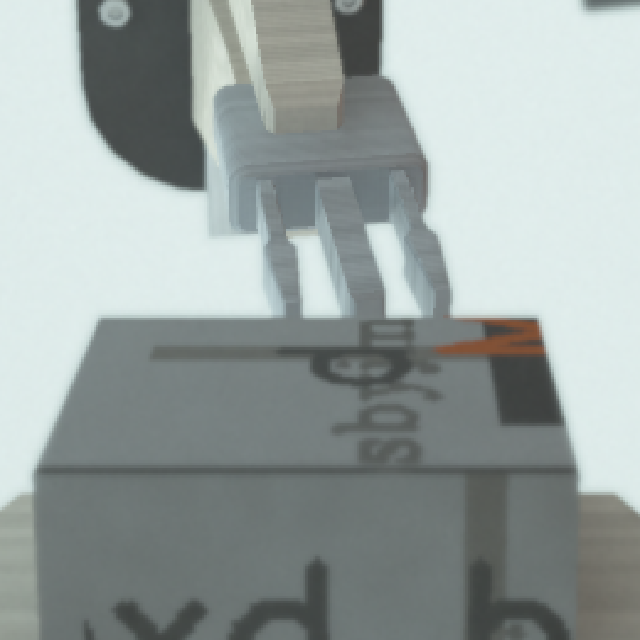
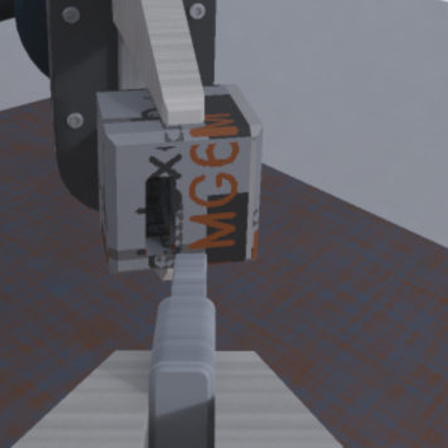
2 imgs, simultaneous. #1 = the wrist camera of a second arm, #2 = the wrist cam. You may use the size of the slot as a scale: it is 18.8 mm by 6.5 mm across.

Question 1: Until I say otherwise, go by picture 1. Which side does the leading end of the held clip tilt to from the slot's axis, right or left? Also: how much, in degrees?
Right, 10.3°

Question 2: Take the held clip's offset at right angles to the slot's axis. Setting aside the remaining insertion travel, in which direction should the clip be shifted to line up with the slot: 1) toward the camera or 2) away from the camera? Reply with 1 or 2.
1

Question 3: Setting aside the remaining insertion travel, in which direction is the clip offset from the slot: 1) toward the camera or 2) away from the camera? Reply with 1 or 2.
2

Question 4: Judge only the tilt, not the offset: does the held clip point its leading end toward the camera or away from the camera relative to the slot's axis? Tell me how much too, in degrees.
Away, 12.4°

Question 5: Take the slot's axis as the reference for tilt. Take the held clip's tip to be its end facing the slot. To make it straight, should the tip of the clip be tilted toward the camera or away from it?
The tip should be tilted 12.4° toward the camera.
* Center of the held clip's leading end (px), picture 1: [368, 321]
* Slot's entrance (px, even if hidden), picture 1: [349, 438]
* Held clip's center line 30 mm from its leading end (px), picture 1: [321, 165]
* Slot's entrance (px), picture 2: [160, 216]
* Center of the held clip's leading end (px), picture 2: [190, 296]
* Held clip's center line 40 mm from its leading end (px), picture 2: [182, 425]
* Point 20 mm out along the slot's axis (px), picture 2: [176, 269]
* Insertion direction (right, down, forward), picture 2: [-0.23, -0.35, 0.91]
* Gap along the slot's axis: 26.9 mm
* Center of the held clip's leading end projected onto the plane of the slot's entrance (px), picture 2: [167, 221]
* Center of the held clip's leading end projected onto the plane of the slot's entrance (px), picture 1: [368, 456]

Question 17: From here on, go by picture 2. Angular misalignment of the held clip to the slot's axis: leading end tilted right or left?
Right
